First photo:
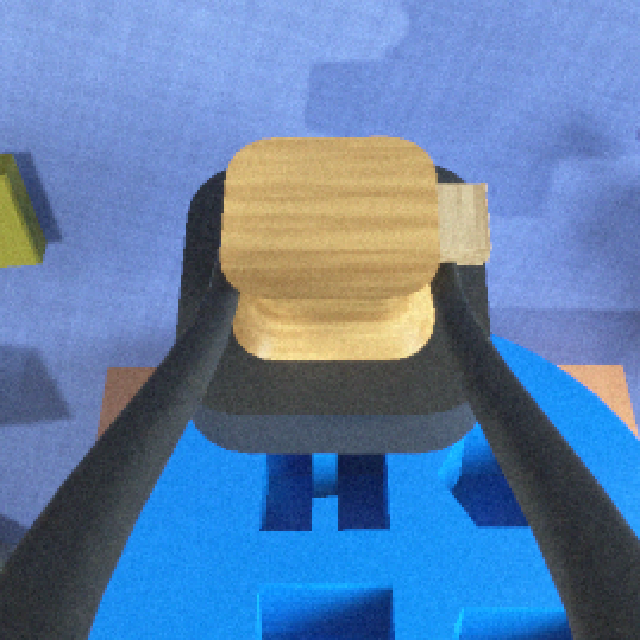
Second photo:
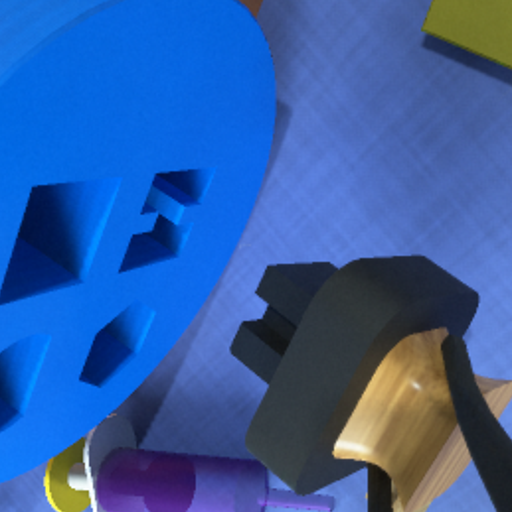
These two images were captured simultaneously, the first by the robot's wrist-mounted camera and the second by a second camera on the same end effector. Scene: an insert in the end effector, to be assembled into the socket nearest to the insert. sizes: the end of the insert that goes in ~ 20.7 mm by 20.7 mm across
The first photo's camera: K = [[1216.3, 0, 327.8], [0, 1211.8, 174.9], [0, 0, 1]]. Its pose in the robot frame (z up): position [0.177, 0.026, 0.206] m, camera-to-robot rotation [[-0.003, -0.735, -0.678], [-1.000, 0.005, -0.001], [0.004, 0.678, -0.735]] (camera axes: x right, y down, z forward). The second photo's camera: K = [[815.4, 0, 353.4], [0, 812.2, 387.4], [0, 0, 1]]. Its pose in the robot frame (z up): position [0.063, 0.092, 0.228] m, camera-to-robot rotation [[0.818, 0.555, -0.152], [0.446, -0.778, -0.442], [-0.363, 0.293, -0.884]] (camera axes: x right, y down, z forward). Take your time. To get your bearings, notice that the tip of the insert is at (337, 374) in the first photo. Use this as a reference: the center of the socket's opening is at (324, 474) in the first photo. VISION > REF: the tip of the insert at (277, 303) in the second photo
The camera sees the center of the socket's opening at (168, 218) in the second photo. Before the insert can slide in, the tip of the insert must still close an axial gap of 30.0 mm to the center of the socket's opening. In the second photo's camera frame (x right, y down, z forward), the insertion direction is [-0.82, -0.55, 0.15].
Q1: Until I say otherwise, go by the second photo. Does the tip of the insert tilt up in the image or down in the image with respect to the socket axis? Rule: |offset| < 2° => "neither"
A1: Up
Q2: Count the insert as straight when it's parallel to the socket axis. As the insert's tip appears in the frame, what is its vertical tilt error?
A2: Tip tilted up
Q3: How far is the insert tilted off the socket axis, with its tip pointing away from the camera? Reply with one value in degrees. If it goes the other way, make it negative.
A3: +11.4
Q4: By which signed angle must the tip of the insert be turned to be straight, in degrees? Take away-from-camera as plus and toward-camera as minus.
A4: -11.4°
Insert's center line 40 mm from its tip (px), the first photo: (331, 248)
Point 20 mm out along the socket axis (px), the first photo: (324, 409)
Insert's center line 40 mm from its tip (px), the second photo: (426, 419)
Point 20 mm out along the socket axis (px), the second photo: (244, 268)
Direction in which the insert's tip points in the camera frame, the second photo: [-0.74, -0.58, 0.34]
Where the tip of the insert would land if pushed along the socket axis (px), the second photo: (164, 227)
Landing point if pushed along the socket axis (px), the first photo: (337, 476)
